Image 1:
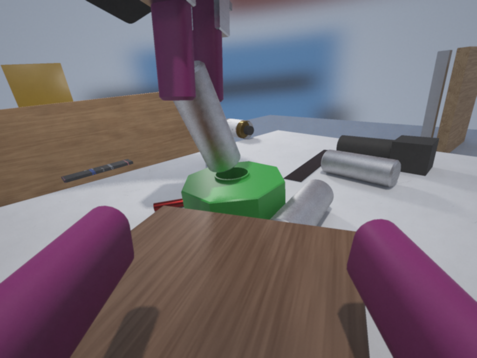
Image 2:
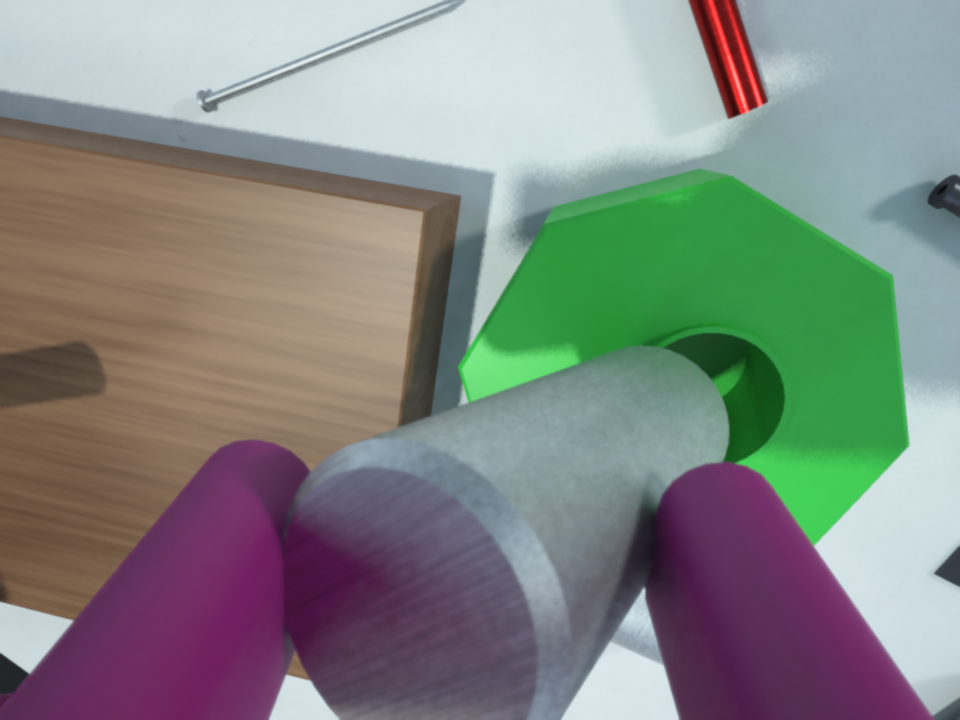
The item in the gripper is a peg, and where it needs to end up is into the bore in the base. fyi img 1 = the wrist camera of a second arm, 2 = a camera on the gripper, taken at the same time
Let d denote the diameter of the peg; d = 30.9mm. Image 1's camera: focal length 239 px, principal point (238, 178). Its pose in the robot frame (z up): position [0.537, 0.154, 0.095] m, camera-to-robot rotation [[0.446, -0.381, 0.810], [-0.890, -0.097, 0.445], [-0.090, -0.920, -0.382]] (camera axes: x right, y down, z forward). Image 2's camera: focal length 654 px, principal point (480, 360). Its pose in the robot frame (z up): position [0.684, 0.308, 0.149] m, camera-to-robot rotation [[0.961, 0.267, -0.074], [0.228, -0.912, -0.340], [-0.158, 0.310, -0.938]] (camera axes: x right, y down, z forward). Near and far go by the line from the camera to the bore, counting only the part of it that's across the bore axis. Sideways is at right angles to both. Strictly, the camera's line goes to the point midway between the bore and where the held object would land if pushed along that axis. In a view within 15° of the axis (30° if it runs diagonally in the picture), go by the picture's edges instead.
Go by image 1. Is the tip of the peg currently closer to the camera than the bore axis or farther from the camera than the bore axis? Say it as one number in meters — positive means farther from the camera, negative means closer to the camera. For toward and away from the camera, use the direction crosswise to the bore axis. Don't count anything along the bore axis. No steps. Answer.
-0.013
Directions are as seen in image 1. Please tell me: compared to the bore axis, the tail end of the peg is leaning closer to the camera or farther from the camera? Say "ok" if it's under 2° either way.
Closer
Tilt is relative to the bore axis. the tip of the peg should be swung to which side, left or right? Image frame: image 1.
left
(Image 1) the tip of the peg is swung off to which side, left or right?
right
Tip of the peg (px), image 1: (224, 162)
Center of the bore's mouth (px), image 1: (231, 172)
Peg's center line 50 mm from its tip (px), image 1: (201, 112)
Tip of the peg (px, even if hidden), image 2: (647, 423)
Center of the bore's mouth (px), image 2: (707, 402)
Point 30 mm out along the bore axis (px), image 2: (736, 467)
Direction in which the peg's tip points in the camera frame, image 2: [0.48, -0.12, 0.87]
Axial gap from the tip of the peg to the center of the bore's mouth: 0.016 m
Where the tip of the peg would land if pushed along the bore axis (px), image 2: (641, 394)
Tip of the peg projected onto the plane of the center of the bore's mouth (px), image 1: (226, 178)
